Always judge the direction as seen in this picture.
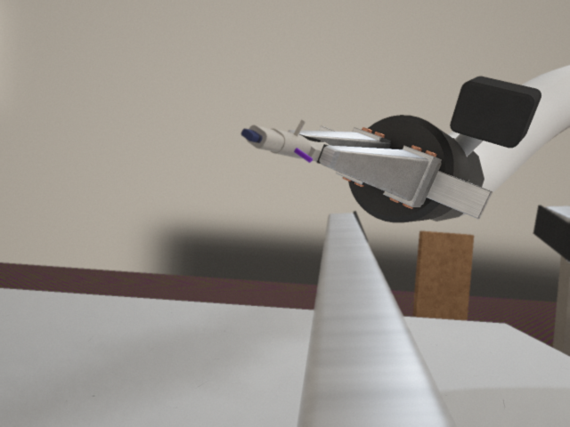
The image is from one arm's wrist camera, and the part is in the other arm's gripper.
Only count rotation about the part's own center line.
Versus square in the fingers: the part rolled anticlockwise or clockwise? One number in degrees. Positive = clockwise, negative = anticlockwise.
10
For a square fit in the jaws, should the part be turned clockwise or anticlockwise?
Anticlockwise
